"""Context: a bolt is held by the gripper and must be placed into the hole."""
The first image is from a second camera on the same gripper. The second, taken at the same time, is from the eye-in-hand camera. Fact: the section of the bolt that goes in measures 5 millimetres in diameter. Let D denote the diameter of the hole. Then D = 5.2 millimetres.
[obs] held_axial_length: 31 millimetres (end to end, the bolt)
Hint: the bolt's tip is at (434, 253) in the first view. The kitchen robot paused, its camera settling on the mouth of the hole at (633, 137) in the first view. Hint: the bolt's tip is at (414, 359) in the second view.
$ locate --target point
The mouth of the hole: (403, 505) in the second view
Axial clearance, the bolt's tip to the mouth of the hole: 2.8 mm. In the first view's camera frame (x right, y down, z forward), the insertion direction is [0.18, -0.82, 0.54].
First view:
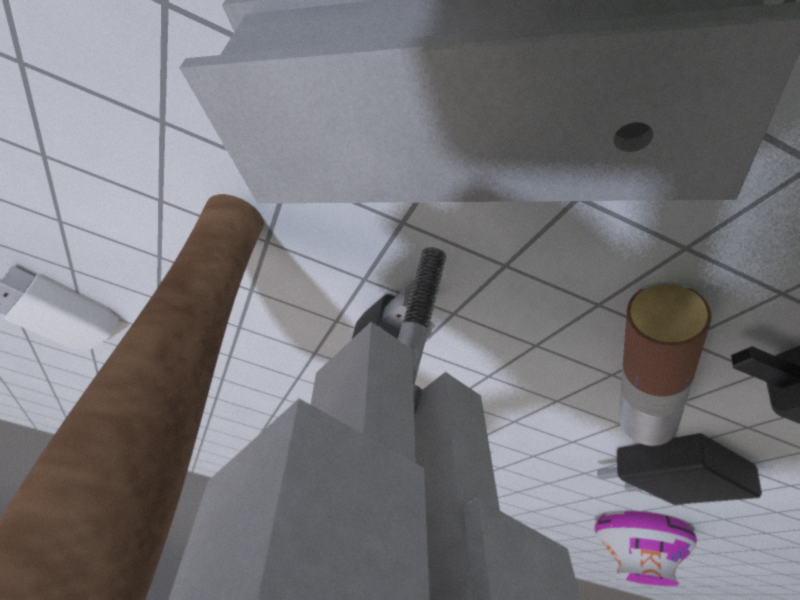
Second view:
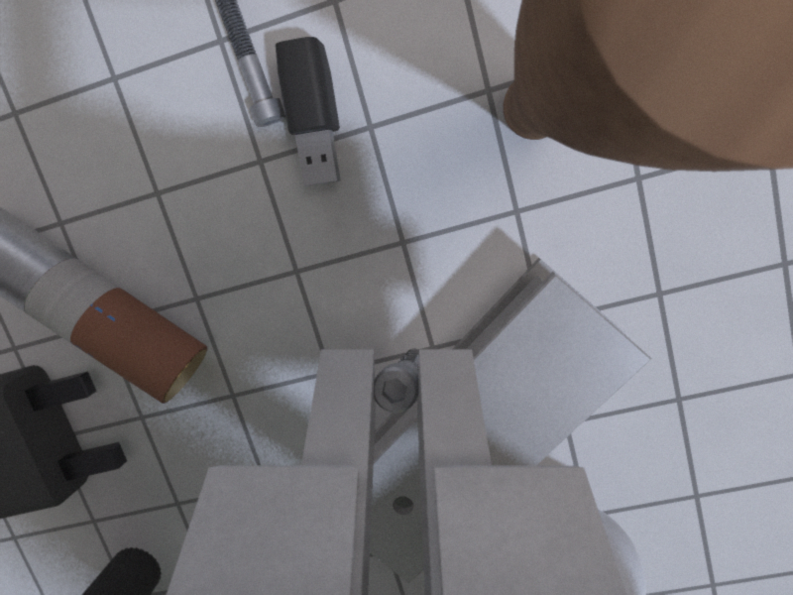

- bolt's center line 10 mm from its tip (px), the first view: (422, 300)
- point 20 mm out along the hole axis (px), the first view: (641, 246)
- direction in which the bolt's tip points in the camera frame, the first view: [0.25, -0.89, 0.37]
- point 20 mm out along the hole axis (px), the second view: (395, 564)
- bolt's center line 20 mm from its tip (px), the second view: (402, 377)
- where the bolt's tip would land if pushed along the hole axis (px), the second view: (415, 354)
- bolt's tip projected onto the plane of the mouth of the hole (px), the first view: (436, 241)
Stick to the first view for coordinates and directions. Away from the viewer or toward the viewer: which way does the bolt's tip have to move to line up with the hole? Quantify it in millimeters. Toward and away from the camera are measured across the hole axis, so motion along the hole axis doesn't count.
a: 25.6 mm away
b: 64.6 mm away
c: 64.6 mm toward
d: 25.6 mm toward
d
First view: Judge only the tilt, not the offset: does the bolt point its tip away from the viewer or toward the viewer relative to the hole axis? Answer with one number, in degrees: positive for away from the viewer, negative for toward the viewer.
-9
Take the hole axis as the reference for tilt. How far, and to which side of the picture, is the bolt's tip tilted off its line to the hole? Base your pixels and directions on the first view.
5° to the right
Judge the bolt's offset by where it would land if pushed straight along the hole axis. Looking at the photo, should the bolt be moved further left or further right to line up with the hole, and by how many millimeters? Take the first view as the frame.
Further right, 29.9 mm
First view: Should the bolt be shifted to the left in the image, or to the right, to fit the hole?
It should be shifted to the right.
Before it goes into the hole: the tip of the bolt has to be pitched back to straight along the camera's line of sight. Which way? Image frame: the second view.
Toward the lens
